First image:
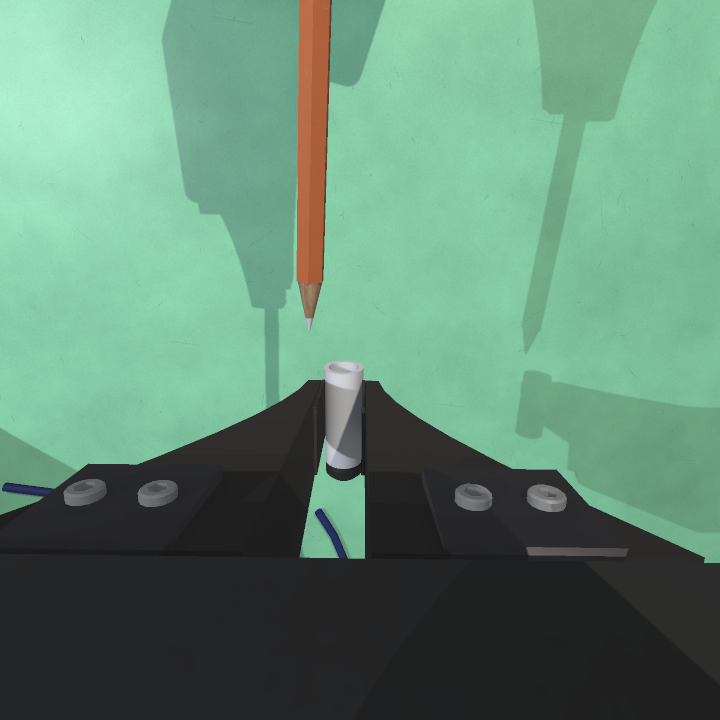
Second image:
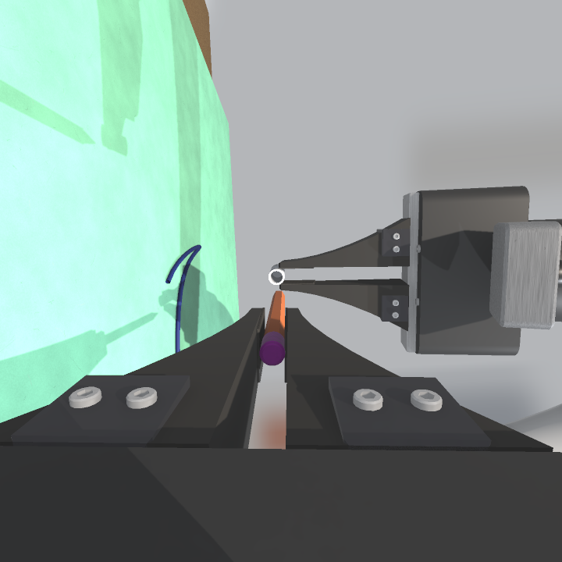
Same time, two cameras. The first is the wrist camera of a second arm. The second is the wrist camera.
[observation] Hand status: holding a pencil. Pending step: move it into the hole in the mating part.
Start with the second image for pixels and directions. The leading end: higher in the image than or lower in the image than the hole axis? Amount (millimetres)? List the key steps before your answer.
Leading end at (279, 293), hole at (276, 277)
Gap along the axis ≈ 11.3 mm
Pushed straight in, it lands at (279, 290)
Its miss has a component of 13.1 px toward the bottom of the picture
Scale that way ≈ 1.45 px/mm
Offset = 13.1 / 1.45 = 9.0 mm
Answer: 9.0 mm lower
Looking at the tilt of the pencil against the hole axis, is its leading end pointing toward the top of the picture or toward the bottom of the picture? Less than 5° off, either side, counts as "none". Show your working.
Leading end at (279, 293)
50 mm back along its center line: (277, 306)
If it were straight, that would be at (277, 310)
The difference has a component of 4.6 px toward the top of the picture
At about 1.91 px/mm, that's 4.6 / 1.91 = 2.4 mm
Its back end leans asin(2.4 / 50) = 3° that way, so its leading end points toward the bottom of the picture
Answer: none
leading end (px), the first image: (309, 329)
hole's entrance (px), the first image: (343, 367)
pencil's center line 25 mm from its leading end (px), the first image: (311, 232)
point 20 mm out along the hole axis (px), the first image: (343, 295)
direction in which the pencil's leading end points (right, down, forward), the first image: [-0.06, 0.94, 0.35]
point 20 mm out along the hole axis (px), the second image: (275, 281)
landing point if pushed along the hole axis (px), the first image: (310, 369)
